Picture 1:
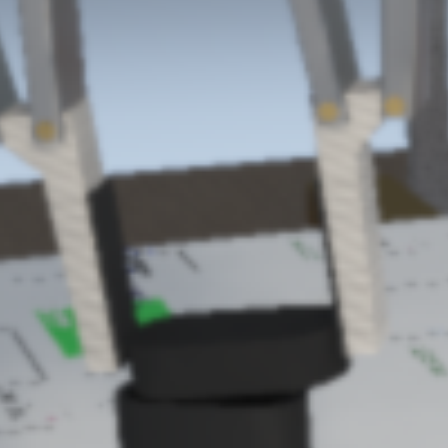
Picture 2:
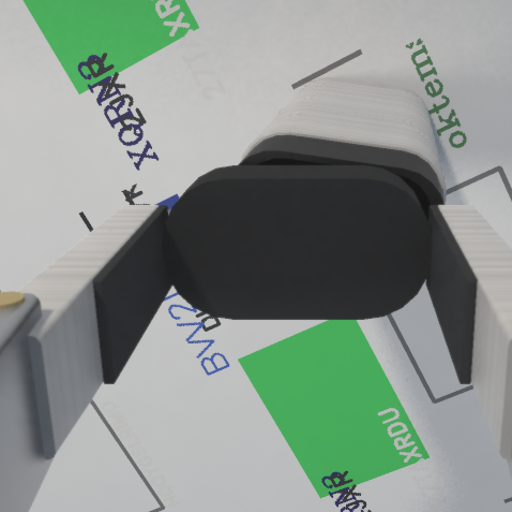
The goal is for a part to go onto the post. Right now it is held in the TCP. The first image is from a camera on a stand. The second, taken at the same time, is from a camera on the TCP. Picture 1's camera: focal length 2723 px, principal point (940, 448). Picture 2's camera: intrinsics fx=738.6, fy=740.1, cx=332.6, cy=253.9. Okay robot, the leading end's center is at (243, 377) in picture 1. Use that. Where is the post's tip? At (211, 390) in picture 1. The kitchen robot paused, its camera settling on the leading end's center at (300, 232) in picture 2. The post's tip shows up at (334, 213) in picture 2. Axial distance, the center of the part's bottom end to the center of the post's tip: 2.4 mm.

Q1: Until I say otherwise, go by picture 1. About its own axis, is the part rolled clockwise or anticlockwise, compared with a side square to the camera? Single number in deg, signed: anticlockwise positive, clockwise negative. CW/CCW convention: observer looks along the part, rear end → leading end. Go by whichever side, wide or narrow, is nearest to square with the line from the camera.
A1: -16

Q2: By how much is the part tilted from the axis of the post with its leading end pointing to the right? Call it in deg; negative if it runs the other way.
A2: +5

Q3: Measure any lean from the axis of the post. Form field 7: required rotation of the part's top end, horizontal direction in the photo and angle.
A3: Right, 5°

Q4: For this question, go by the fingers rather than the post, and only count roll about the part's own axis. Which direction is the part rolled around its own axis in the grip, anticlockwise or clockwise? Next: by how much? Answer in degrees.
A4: 0°

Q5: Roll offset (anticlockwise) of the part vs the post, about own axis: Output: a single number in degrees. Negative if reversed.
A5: +7

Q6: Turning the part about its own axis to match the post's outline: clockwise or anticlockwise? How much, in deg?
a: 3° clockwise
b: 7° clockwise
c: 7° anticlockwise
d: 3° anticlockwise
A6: b

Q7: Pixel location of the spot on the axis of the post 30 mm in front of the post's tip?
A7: (202, 268)

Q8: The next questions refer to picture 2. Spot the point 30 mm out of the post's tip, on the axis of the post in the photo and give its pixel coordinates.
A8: (320, 263)

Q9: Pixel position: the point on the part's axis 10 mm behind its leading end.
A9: (298, 246)

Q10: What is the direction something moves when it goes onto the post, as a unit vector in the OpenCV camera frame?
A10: [0.08, -0.34, 0.94]

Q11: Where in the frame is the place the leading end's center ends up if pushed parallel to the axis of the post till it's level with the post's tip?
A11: (301, 228)

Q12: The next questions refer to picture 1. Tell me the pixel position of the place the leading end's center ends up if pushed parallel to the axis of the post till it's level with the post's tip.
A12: (244, 386)

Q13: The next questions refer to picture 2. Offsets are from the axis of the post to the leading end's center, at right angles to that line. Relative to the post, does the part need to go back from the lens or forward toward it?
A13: Forward toward the lens, 5.6 mm.
